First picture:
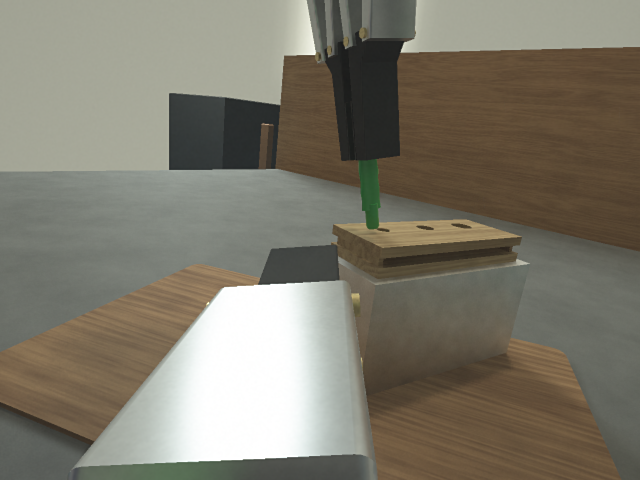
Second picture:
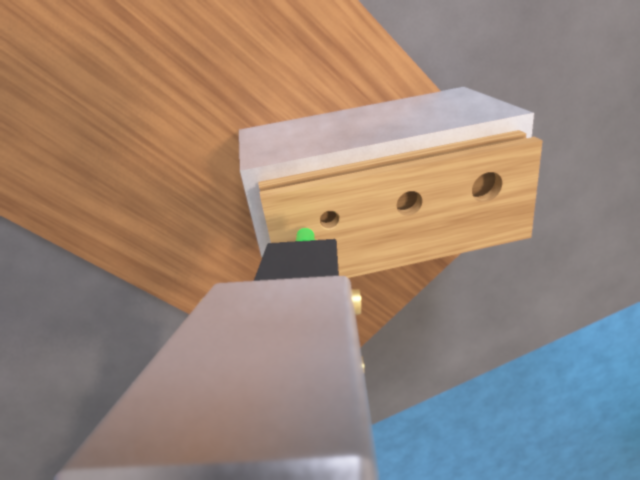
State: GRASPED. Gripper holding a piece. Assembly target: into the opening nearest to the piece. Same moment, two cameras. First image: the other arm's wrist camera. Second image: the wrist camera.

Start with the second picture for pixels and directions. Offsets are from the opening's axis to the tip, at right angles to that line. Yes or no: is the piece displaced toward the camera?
No
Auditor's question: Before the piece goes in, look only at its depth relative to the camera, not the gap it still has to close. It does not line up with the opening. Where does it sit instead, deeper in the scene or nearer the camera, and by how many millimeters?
Deeper in the scene, 1 mm
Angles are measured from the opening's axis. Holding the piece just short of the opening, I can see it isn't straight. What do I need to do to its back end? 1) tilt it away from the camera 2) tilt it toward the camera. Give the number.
1
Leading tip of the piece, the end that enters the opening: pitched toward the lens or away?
Away
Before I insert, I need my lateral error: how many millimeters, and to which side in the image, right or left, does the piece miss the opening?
11 mm, left
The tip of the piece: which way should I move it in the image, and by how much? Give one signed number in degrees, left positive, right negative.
8°
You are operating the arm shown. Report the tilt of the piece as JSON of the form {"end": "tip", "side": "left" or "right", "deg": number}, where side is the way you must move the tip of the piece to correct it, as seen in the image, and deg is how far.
{"end": "tip", "side": "left", "deg": 8}
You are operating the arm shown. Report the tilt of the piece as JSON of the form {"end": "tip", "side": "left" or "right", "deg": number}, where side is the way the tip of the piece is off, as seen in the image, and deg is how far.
{"end": "tip", "side": "right", "deg": 8}
